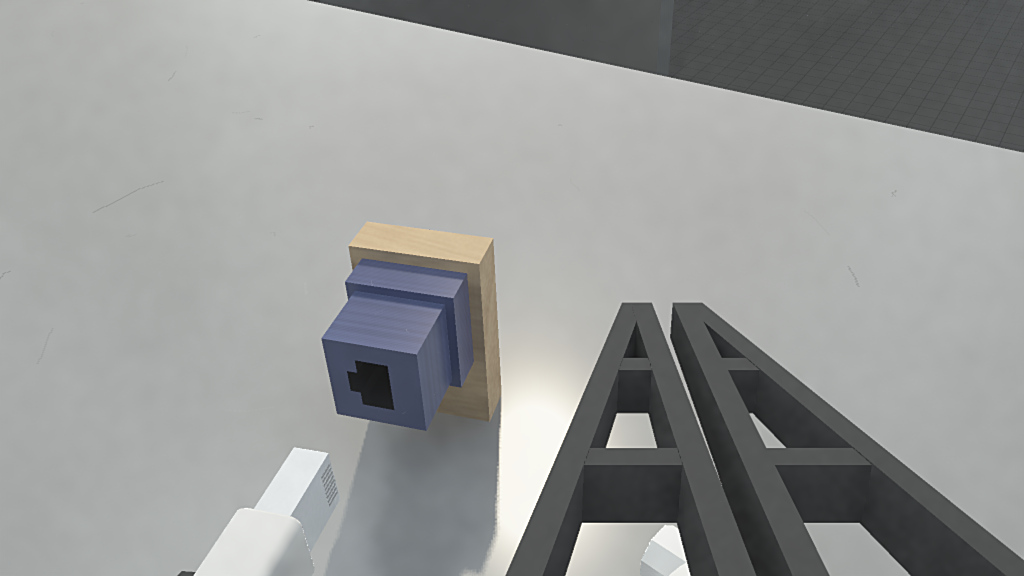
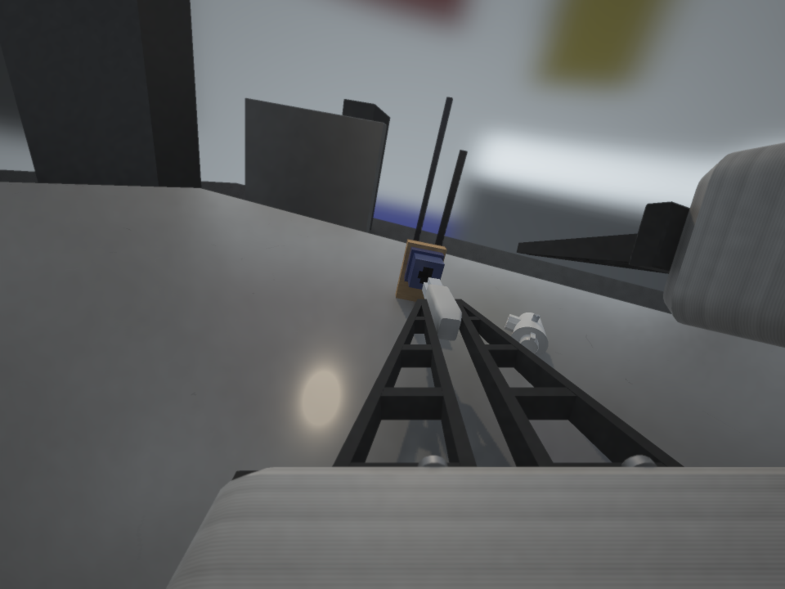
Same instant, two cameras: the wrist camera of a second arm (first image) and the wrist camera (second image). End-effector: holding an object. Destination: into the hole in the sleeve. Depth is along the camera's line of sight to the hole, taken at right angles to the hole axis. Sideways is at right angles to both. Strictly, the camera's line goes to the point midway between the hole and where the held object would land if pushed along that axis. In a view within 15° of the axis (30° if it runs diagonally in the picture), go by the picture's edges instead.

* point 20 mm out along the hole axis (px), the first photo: (331, 458)
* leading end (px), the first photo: (318, 472)
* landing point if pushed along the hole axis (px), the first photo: (373, 379)
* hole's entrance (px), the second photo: (426, 276)
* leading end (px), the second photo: (431, 287)
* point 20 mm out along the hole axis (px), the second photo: (430, 286)
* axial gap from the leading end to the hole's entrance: 25.0 mm
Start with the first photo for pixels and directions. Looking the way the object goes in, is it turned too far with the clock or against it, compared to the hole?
Against it
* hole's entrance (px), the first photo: (374, 385)
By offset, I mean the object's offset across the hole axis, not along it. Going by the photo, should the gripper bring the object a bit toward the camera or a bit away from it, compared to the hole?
A bit away from the camera, 1.3 mm.
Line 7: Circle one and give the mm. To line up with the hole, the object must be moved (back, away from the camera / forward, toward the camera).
Back, away from the camera, 1.3 mm
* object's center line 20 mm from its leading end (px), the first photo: (263, 563)
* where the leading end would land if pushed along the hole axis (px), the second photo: (427, 273)
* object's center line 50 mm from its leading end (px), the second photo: (448, 328)
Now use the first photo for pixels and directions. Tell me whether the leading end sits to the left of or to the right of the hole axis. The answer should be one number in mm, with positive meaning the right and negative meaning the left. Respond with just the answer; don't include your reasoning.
-0.8
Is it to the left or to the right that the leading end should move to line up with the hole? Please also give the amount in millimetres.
right, 0.8 mm
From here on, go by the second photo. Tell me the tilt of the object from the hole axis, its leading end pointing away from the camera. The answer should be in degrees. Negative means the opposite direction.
0.6
